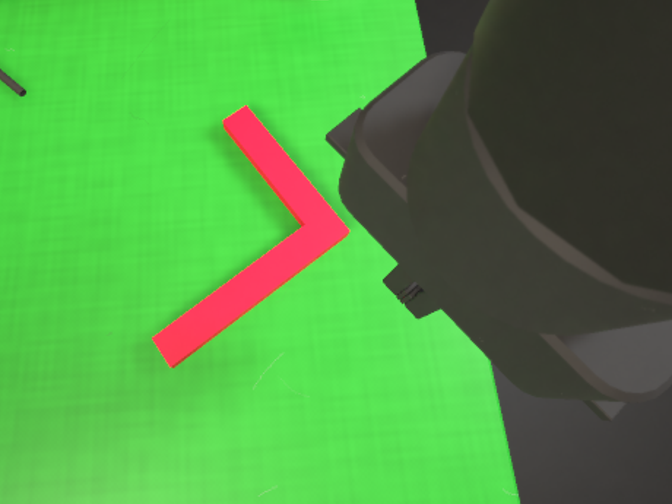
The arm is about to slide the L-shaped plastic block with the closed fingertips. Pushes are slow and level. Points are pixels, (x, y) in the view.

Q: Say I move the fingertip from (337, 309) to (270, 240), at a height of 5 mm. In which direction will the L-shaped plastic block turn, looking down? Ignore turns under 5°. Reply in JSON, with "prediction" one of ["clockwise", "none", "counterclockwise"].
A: {"prediction": "none"}
